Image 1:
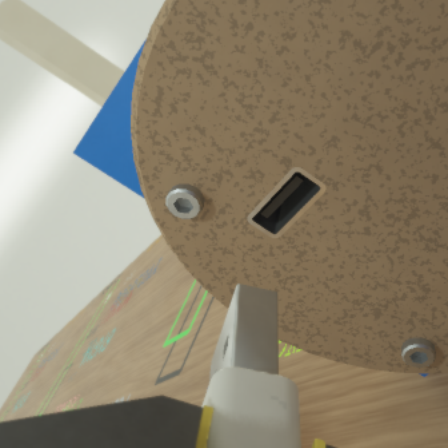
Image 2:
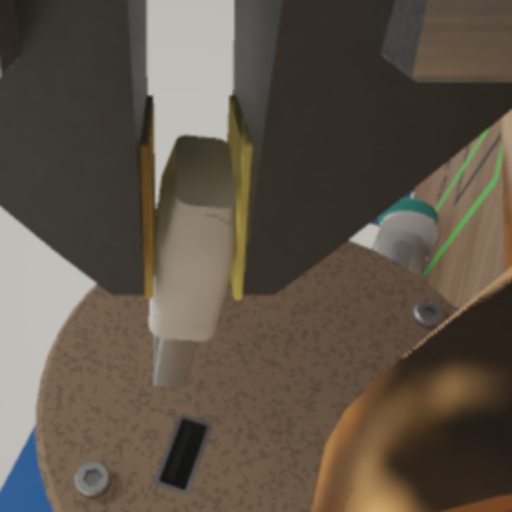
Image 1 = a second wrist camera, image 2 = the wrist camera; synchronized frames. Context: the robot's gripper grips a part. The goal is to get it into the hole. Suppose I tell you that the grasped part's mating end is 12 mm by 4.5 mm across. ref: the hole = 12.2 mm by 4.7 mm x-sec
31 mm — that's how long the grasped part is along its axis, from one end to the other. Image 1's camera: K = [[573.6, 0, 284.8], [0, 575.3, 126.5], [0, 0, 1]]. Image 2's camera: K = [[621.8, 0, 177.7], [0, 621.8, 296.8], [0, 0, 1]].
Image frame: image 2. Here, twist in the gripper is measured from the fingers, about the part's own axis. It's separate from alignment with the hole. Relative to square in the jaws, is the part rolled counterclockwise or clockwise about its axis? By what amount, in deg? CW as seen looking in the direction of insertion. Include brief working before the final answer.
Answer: Across its tip, its midline runs from [153, 350] to [185, 352]
Square in the fingers, that would run from [153, 350] to [185, 352]
So it's rolled about 0°
Final answer: 0°
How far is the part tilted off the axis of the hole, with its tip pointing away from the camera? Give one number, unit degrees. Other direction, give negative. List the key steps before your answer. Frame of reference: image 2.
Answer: If it were straight, the part would be seen about 32° from end-on
It's seen about 38° from end-on
Its back end leans 38 - 32 = 6° away from the camera, so its tip points toward the camera
Final answer: -6
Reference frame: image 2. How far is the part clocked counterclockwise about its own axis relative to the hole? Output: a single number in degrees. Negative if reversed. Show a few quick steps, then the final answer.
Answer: Across its tip, its midline runs from [153, 350] to [185, 352]
Matched to the hole, that would run from [154, 345] to [184, 356]
So it's rolled about 20° counterclockwise
Final answer: 20
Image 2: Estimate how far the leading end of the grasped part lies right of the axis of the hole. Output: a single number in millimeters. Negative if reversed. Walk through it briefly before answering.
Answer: Tip at [169, 351], hole at [183, 452]
Gap along the axis ≈ 27.7 mm
Pushed straight in, it lands at [170, 436]
Its miss has a component of 13.6 px left
Scale that way ≈ 5.81 px/mm
Offset = 13.6 / 5.81 = 2.3 mm
Final answer: -2.3
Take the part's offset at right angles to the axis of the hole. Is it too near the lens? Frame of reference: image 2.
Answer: No
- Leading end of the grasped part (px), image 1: [243, 326]
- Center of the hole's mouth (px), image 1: [285, 203]
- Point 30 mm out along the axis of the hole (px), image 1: [252, 368]
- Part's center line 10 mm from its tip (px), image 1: [238, 406]
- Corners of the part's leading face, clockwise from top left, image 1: [237, 281], [278, 290], [249, 368], [211, 360]
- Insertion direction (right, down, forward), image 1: [0.12, -0.48, 0.87]
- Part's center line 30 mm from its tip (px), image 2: [203, 175]
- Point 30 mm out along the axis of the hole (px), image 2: [186, 361]
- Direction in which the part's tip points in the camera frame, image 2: [-0.13, 0.66, 0.74]
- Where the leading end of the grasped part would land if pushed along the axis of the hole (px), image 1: [276, 183]
